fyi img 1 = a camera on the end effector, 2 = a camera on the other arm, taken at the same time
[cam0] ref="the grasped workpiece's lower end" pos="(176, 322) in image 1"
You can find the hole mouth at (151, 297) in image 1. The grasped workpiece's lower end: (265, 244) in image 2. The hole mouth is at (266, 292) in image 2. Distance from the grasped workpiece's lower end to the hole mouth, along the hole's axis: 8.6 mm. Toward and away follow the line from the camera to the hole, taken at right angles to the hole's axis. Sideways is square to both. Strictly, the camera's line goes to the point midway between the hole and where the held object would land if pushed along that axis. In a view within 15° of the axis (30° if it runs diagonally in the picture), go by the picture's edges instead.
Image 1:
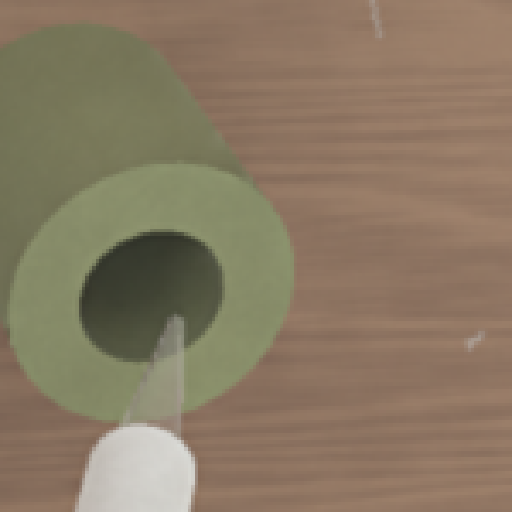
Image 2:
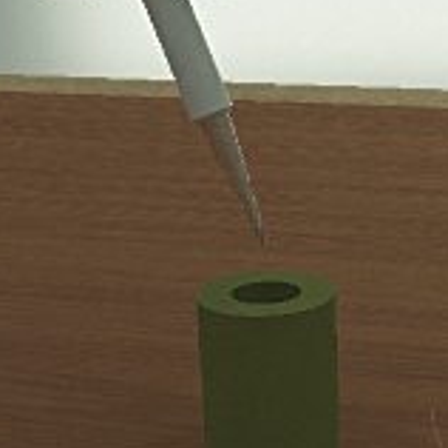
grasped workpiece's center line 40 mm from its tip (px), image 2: (182, 40)
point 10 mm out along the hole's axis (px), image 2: (263, 240)
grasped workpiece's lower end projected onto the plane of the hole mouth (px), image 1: (149, 276)
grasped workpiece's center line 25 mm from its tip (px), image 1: (143, 464)
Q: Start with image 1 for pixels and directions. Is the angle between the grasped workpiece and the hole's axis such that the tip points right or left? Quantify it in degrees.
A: right, 17°
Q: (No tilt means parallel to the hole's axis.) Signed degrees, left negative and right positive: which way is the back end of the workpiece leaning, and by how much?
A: -17°
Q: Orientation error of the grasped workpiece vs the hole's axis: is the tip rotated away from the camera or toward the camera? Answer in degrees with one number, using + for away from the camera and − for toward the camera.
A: 13
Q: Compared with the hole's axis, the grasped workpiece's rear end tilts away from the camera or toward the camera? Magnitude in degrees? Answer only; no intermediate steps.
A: toward, 13°
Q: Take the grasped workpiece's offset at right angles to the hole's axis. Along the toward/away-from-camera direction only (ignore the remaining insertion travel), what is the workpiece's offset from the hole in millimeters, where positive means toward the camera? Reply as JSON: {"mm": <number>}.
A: {"mm": 2.0}
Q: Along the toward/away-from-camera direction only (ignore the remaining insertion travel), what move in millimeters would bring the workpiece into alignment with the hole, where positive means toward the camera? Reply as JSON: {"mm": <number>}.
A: {"mm": -2.0}
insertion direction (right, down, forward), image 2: [0.01, 0.95, 0.31]
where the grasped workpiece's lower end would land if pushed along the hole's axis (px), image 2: (268, 288)
